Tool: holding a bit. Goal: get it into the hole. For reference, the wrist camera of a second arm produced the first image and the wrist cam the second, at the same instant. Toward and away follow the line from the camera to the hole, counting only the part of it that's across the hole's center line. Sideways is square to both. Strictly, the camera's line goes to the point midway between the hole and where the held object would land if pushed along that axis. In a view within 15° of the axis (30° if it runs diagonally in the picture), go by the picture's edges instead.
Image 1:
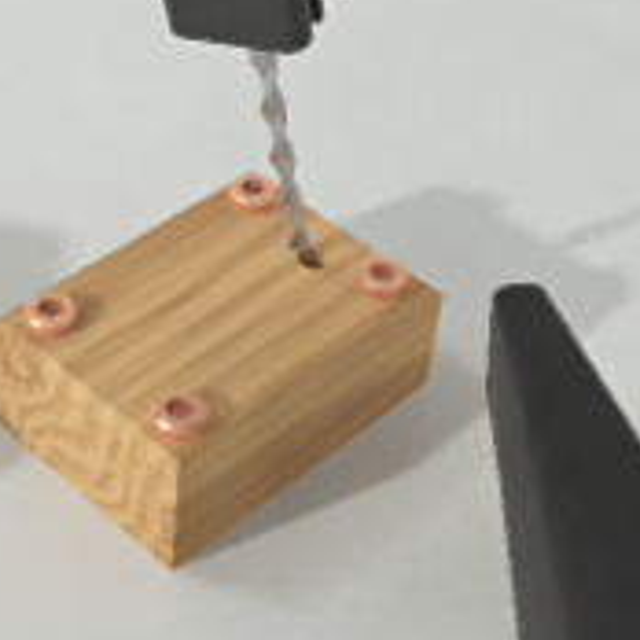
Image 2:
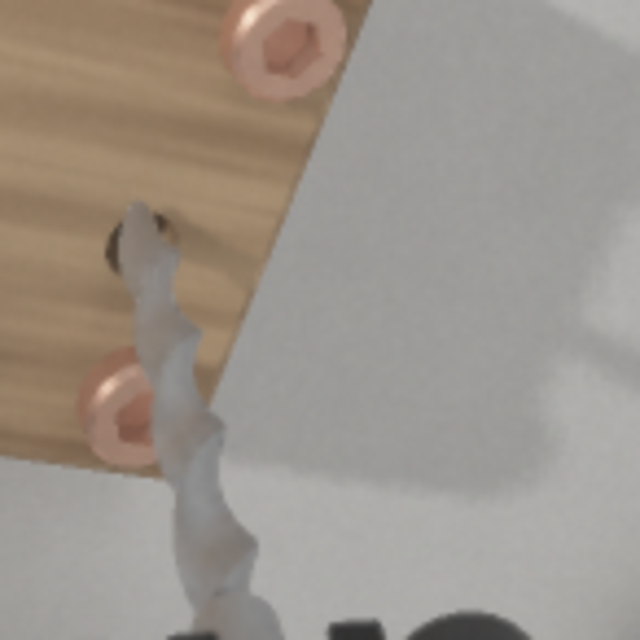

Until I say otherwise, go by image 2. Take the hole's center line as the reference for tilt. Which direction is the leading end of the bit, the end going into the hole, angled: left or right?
right
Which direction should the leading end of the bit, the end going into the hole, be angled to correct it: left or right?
left
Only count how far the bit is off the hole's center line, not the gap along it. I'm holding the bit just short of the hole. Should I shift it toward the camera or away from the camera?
I should shift it away from the camera.
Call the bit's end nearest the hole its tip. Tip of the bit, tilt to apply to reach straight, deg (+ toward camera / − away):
13°
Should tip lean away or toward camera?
toward
